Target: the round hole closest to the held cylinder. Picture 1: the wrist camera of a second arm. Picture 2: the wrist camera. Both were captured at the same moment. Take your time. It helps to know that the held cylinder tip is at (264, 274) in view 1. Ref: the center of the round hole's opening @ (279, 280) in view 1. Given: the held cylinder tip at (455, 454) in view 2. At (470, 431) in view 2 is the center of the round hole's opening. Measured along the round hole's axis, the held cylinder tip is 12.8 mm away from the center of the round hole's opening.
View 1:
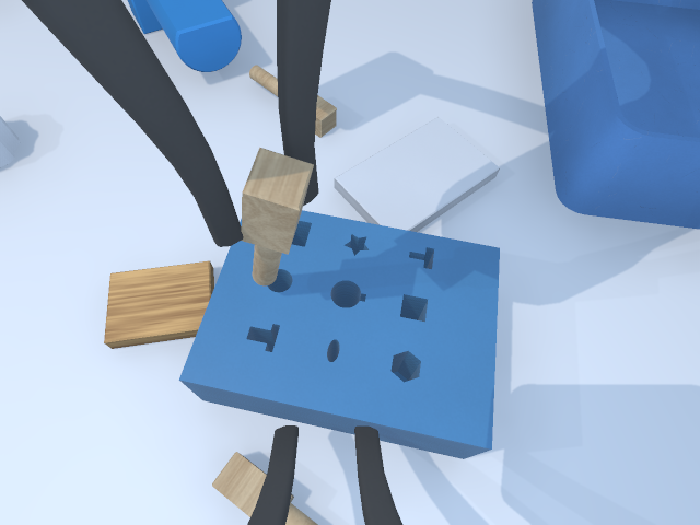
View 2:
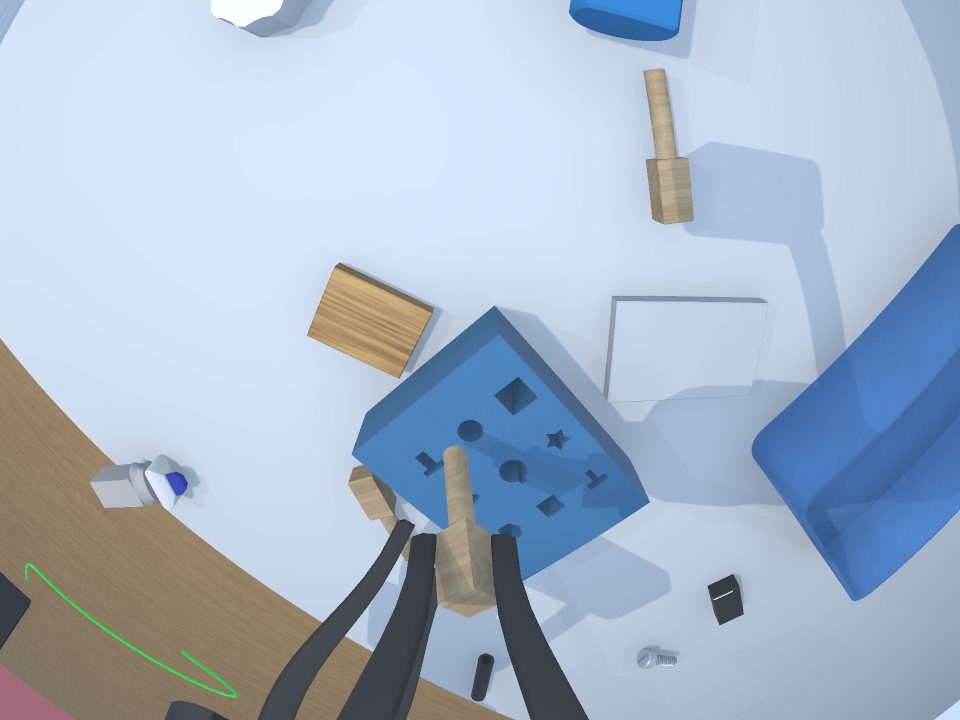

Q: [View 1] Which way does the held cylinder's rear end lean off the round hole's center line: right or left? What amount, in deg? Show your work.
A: Tip at (264, 274)
50 mm back along its center line: (276, 195)
If it were straight, that would be at (238, 175)
The difference has a component of 32.2 px right
At about 4.36 px/mm, that's 32.2 / 4.36 = 7.4 mm
Its rear end leans asin(7.4 / 50) = 9° that way, so its tip points left
=> Right, 9°
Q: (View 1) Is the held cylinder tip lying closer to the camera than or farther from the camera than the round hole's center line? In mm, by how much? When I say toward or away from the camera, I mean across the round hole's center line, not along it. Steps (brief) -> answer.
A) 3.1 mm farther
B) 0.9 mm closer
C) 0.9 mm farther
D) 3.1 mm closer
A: View 1: tip at (264, 274), round hole at (279, 280)
View 2: tip at (455, 454), round hole at (470, 431)
Let g be the gap along the axis, d the offset away from view 1's camera, and s the offset to the right in view 1
s ≈ -4.5 mm
In view 1 it looks 3.0 mm out along the axis: 0.46 g + 0.89 d + 0.03 s = 3.0
In view 2 it looks 7.9 mm out along the axis: 0.53 g - 0.79 d + 0.31 s = 7.9
Solving: g = 12.9 mm, d = -3.1 mm
=> D
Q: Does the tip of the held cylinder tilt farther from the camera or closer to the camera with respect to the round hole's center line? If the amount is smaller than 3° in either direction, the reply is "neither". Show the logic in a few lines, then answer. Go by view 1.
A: Tip at (264, 274)
50 mm back along its center line: (276, 195)
If it were straight, that would be at (238, 175)
The difference has a component of 23.6 px closer to the camera
At about 3.41 px/mm, that's 23.6 / 3.41 = 6.9 mm
Its rear end leans asin(6.9 / 50) = 8° that way, so its tip points farther from the camera
=> Farther
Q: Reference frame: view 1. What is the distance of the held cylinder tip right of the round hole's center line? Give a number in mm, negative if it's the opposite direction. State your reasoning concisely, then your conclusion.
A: Tip at (264, 274), round hole at (279, 280)
Gap along the axis ≈ 12.8 mm
Pushed straight in, it lands at (268, 290)
Its miss has a component of 12.6 px left
Scale that way ≈ 2.82 px/mm
Offset = 12.6 / 2.82 = 4.5 mm
=> -4.5
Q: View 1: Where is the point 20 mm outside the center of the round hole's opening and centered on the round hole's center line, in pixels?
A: (273, 252)
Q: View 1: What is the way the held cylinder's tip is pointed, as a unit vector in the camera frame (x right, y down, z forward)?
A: [-0.21, 0.39, 0.90]
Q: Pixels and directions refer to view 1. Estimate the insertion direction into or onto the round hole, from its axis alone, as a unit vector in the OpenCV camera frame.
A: [-0.03, 0.48, 0.88]
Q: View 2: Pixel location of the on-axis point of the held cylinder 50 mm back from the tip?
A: (468, 581)
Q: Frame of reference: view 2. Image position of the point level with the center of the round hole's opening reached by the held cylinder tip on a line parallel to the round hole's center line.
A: (455, 434)
